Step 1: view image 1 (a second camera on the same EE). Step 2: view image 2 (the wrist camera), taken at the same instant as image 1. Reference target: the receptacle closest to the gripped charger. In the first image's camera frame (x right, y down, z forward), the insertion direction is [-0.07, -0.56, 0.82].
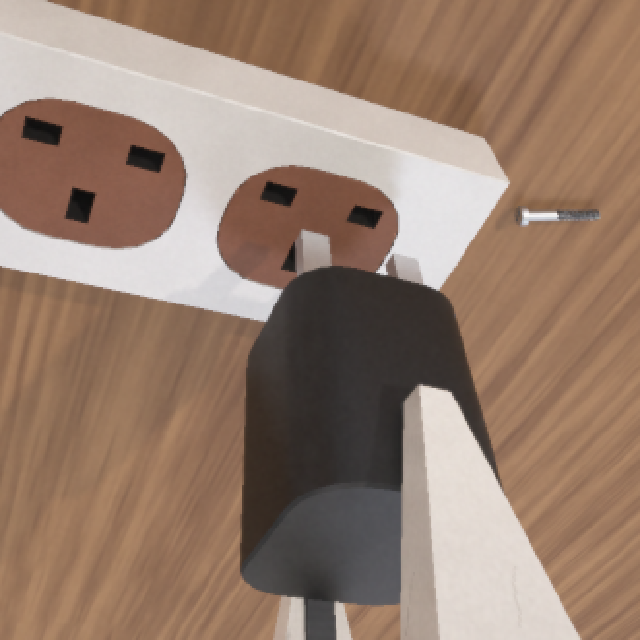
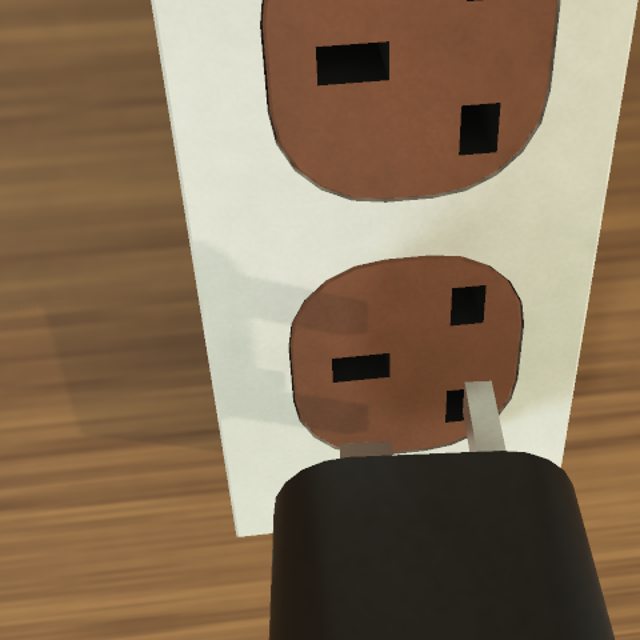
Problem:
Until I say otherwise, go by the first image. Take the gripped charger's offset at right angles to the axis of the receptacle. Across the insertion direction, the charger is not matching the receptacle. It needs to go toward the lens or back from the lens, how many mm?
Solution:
Toward the lens, 4 mm.
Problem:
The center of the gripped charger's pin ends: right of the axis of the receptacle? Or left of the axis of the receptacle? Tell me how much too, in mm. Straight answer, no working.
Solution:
Right, 6 mm
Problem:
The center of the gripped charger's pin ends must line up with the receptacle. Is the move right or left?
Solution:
Left
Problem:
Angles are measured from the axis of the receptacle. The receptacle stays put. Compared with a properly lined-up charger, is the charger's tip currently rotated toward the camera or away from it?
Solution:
The tip is rotated 4.0° toward the camera.
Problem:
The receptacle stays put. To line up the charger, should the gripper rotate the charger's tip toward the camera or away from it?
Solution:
Rotate the tip 4.0° away from the camera.
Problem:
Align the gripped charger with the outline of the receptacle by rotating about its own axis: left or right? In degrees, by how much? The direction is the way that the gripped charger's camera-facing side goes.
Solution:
0.0°
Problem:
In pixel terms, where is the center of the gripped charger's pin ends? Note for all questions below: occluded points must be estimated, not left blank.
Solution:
[340, 276]
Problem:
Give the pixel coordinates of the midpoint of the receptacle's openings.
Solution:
[308, 235]
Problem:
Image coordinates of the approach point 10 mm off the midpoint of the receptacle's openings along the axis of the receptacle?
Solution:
[311, 263]
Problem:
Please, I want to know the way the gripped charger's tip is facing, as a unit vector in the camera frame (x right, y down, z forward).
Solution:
[-0.03, -0.62, 0.78]
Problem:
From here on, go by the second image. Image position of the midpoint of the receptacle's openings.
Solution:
[407, 363]
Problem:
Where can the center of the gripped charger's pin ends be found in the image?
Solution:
[412, 446]
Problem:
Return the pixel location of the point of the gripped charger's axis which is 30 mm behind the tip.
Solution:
[430, 613]
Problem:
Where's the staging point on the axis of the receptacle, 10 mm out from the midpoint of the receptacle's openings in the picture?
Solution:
[417, 407]
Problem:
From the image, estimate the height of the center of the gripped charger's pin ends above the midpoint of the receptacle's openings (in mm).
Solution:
11 mm
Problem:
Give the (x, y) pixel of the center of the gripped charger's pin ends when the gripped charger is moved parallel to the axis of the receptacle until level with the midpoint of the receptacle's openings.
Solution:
[401, 396]
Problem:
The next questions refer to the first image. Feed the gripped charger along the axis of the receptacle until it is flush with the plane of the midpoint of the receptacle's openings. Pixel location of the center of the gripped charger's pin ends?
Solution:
[334, 245]
